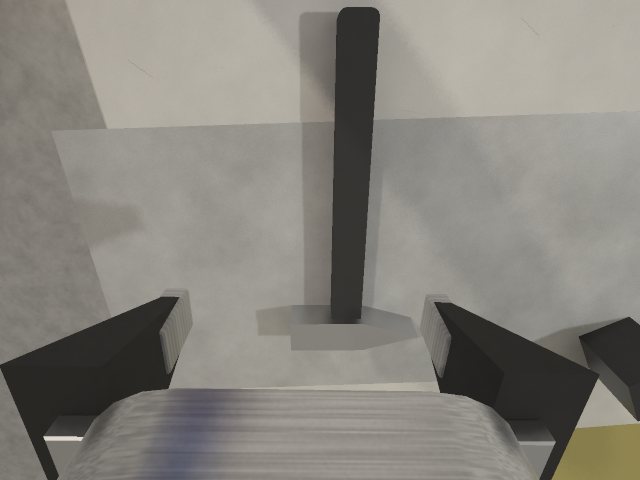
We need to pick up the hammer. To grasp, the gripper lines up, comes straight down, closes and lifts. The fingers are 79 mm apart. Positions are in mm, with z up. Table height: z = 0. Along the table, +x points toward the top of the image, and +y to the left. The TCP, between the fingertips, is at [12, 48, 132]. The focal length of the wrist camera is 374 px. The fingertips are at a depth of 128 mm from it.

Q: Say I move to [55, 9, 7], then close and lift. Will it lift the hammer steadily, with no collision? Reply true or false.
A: false
